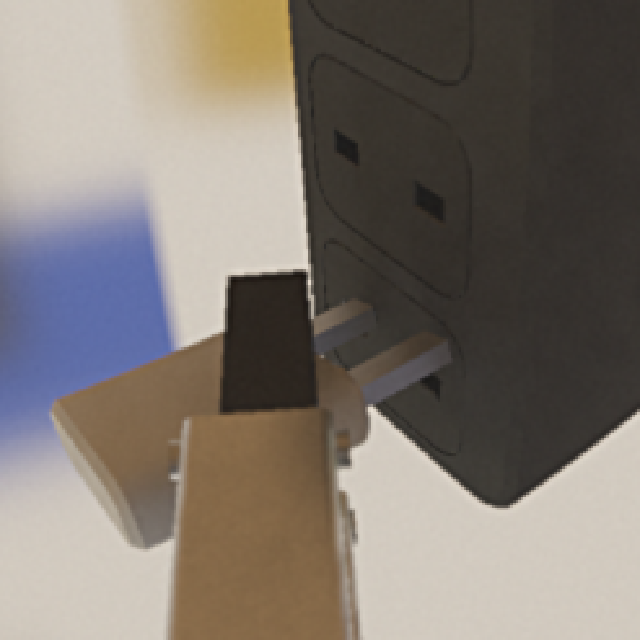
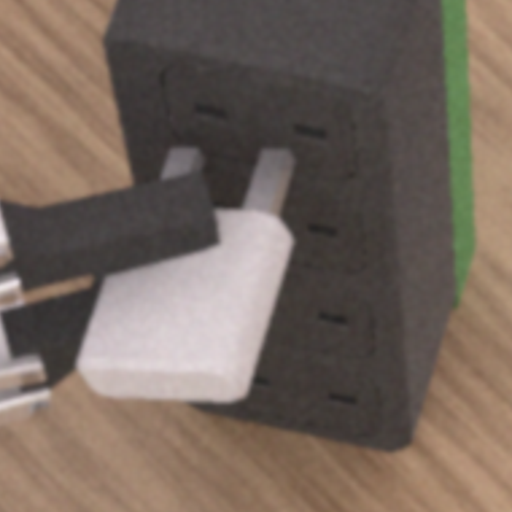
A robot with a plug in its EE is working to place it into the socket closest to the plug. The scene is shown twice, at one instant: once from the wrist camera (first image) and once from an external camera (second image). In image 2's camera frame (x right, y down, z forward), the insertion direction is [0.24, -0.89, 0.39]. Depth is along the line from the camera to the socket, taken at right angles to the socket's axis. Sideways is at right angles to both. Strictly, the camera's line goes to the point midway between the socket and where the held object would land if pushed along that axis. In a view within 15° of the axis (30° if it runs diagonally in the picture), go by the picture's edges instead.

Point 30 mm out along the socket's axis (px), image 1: (249, 419)
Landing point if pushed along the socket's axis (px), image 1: (410, 322)

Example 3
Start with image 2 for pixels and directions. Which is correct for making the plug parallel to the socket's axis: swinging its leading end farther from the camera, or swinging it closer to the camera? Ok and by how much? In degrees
Closer, 1 degree
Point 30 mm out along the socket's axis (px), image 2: (220, 240)
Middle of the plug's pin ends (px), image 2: (233, 152)

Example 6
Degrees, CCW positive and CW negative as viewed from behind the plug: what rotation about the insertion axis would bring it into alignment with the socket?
-18°

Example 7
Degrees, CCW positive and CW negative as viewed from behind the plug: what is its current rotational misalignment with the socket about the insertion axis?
18°
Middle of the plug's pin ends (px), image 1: (402, 326)
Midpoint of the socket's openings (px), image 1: (389, 348)
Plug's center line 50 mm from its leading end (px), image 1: (140, 451)
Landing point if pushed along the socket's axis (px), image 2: (236, 145)
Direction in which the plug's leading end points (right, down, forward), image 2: [0.22, -0.89, 0.41]
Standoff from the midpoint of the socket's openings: 1.8 mm
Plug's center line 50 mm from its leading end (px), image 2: (171, 347)

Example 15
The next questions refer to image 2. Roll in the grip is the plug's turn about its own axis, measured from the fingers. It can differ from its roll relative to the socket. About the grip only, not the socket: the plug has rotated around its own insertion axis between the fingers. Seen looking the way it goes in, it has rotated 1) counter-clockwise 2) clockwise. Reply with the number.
1

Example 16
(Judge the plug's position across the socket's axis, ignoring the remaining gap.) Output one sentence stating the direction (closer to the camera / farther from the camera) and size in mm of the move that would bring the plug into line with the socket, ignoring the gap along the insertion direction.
Move it 12.1 mm closer to the camera.

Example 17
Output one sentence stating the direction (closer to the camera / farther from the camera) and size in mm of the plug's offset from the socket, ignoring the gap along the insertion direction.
The plug is 12.1 mm farther from the camera.
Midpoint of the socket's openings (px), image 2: (260, 123)

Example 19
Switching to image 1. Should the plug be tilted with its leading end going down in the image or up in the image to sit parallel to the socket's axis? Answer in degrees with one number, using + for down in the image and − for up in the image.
0
